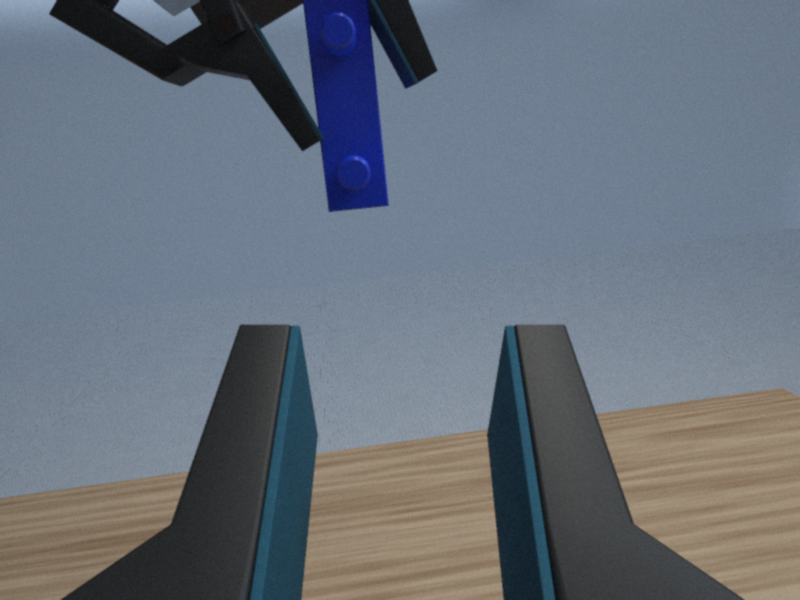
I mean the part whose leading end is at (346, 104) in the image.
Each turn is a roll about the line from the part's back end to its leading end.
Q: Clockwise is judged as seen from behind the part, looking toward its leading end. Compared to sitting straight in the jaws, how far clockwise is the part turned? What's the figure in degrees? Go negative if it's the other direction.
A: -24
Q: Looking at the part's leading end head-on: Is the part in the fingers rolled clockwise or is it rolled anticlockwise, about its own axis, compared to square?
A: Clockwise
